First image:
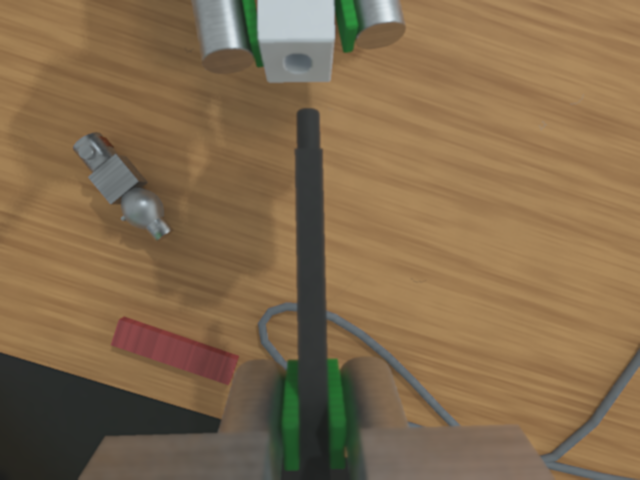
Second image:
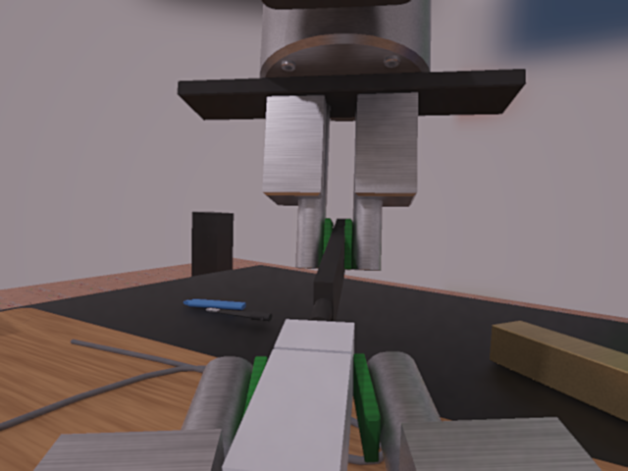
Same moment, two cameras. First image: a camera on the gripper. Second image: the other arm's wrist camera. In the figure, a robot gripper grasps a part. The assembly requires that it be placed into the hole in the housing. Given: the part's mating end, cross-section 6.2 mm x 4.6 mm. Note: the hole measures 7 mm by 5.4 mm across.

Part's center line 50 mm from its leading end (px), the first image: (313, 376)
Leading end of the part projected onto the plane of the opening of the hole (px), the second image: (311, 353)

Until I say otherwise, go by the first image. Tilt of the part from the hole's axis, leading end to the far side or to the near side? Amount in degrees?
Near side, 0.1 degrees
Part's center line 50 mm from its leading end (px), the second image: (337, 256)
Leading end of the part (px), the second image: (318, 327)
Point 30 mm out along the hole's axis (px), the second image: (334, 292)
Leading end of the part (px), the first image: (308, 114)
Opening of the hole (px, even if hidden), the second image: (320, 353)
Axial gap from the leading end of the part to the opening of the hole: 10.5 mm
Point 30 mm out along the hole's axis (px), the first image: (300, 212)
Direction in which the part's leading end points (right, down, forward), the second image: [-0.14, 0.28, -0.95]
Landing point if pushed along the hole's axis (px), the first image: (307, 63)
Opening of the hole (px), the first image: (297, 63)

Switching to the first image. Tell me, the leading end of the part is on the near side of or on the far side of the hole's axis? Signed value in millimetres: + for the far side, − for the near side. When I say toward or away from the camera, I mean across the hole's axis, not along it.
0.0

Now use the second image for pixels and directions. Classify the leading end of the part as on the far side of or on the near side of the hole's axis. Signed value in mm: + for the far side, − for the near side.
0.5
